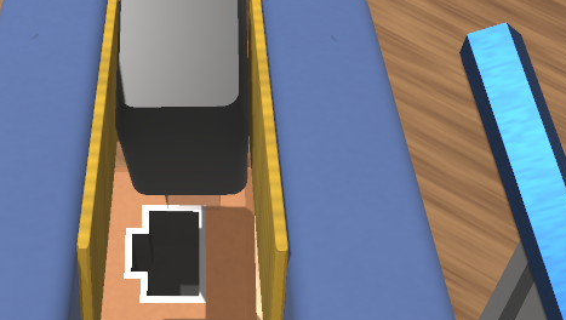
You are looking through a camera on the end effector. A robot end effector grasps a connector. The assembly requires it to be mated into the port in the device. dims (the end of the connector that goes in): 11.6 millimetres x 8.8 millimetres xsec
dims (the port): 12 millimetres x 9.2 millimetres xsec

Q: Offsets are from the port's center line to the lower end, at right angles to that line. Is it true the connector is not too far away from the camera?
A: No
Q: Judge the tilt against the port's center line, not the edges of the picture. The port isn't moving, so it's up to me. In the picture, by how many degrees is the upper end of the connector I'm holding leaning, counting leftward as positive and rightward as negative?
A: 2°
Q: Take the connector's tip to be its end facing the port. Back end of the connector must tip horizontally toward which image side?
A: Right
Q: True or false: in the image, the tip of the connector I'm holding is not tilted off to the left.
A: True
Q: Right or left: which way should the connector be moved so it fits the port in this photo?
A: left
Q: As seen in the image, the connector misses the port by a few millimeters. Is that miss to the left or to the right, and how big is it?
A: To the right, 3.3 mm
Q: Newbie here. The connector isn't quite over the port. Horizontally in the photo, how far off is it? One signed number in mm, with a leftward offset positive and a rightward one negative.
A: -3.3 mm
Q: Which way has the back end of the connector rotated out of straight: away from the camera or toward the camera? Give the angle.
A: Toward the camera, 5°
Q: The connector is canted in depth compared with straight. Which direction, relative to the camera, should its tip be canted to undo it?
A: Toward the camera
